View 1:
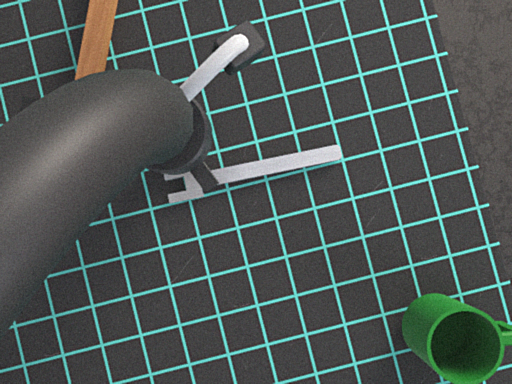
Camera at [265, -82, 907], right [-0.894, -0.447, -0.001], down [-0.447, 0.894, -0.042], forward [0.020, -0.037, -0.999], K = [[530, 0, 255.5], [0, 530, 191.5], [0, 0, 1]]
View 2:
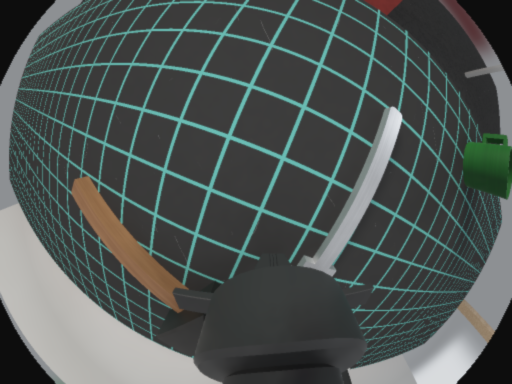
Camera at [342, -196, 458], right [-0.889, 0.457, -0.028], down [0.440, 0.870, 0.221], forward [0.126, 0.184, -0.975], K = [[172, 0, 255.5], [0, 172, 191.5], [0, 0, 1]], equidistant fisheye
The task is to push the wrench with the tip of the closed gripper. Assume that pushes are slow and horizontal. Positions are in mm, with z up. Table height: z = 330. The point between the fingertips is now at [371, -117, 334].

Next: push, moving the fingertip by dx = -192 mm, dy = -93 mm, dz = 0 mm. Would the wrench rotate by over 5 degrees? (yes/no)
no
